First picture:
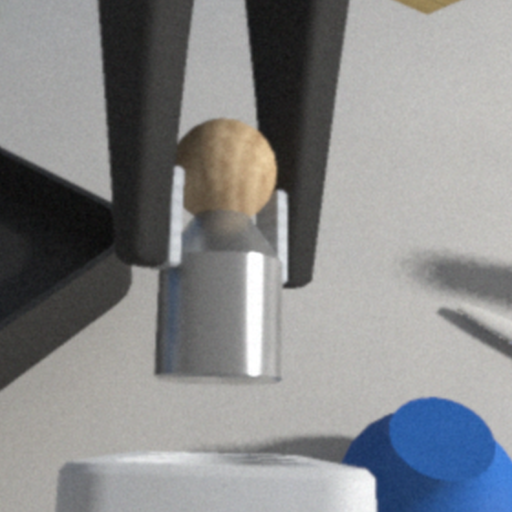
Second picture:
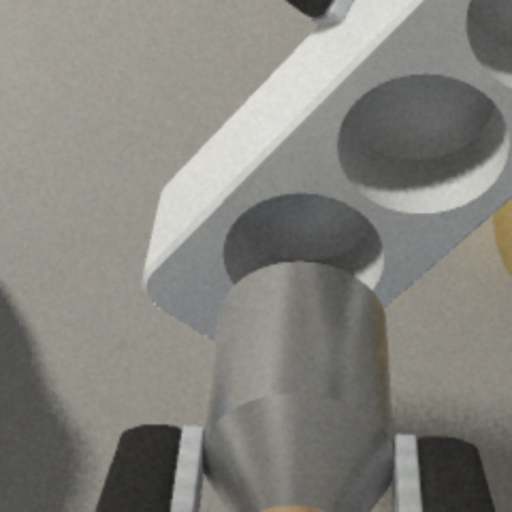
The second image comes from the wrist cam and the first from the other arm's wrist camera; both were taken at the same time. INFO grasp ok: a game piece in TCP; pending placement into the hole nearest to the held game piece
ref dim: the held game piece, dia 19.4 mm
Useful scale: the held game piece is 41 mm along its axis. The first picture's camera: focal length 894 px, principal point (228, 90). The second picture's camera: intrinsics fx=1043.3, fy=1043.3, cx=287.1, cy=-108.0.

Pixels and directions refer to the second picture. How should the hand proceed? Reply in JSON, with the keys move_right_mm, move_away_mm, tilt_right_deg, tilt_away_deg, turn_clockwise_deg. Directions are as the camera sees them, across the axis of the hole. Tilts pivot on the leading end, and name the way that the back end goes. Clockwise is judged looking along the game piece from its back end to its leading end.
{"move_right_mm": -0.1, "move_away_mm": -0.1, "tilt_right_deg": 0, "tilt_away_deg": 0, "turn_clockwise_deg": 0}
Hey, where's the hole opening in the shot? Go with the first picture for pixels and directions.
(217, 454)
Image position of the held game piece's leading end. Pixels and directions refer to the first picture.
(218, 381)
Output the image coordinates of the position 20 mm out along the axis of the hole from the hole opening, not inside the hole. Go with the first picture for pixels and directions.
(221, 314)
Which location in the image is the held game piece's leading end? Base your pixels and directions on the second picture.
(302, 322)
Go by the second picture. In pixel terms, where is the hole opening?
(303, 257)
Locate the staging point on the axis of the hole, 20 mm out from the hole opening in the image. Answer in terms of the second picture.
(298, 394)
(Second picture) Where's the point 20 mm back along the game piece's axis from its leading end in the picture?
(297, 484)
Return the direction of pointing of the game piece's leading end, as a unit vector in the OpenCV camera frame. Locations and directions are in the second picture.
[0.04, -0.41, 0.91]
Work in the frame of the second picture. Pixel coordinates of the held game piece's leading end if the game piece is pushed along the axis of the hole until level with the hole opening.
(304, 258)
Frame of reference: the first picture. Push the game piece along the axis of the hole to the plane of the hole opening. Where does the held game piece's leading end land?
(215, 454)
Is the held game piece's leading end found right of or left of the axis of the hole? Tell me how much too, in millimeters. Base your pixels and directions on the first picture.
left, 0.2 mm
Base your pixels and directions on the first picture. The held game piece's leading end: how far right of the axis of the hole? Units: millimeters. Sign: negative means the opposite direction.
-0.2
